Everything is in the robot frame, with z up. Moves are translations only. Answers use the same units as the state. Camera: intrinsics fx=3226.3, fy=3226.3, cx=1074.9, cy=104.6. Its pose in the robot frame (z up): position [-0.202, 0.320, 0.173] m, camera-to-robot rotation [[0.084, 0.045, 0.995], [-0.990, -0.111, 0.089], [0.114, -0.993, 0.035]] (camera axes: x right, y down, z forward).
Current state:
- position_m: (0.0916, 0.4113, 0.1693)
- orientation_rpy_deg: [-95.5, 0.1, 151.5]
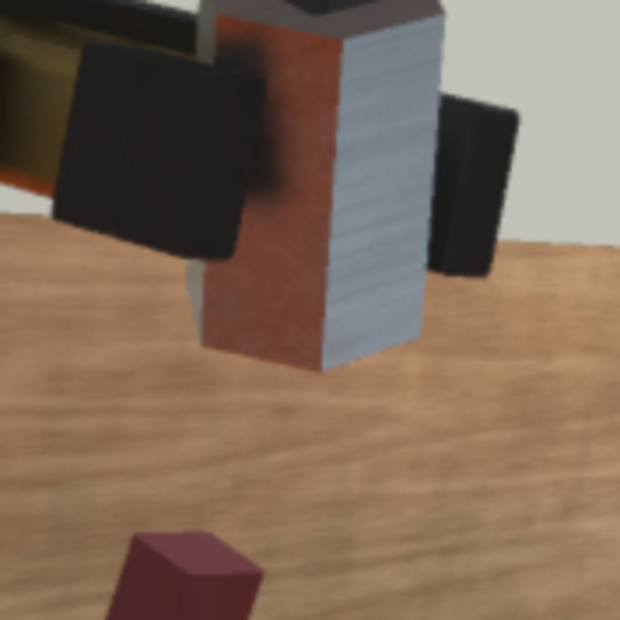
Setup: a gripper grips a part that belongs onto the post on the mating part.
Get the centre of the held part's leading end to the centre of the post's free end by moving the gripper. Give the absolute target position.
(0.0909, 0.4182, 0.1456)
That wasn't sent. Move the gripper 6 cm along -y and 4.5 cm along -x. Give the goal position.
(0.0466, 0.3513, 0.1693)
